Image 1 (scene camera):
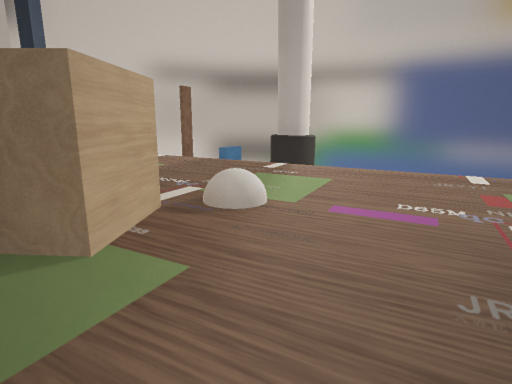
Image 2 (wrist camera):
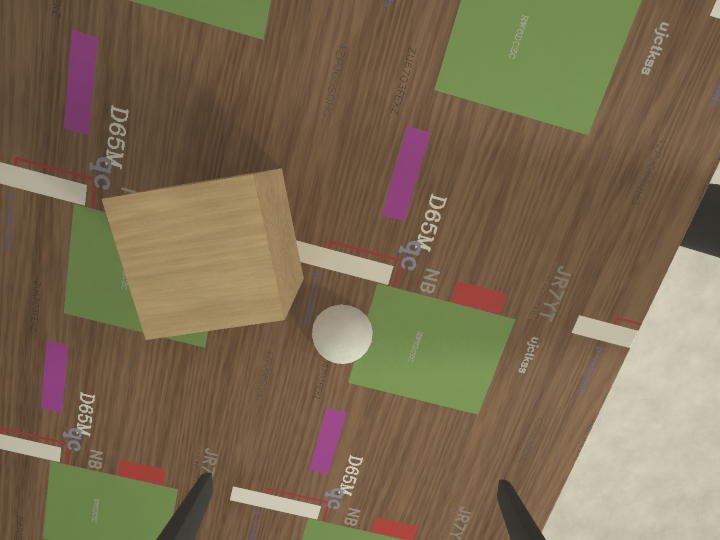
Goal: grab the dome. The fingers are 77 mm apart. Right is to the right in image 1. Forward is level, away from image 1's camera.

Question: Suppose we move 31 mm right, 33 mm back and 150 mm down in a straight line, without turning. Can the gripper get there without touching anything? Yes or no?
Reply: No
